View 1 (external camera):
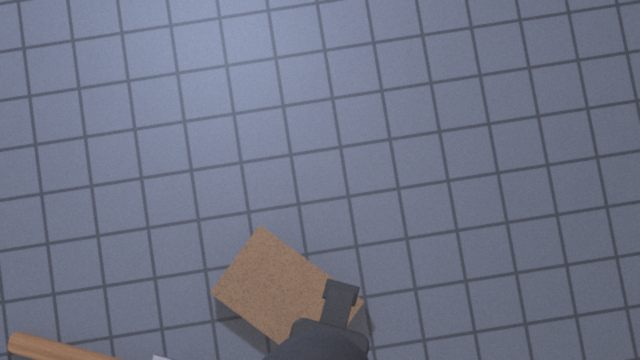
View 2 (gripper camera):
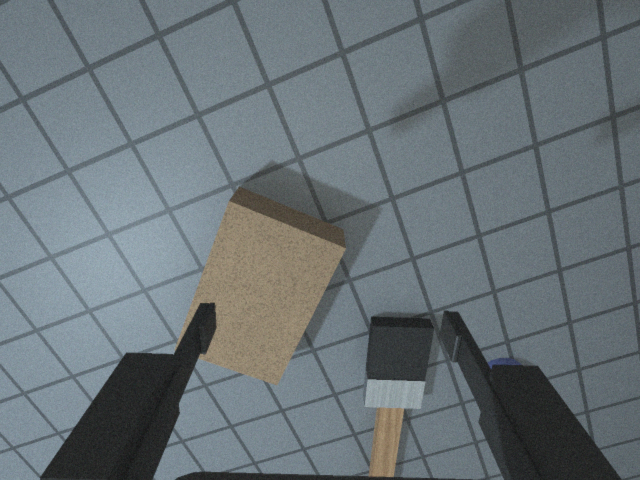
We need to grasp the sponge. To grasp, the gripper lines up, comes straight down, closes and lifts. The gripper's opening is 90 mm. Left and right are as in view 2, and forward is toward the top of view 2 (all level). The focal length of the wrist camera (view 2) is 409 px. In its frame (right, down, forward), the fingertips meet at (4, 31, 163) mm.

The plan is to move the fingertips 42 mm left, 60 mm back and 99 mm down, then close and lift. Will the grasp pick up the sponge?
No
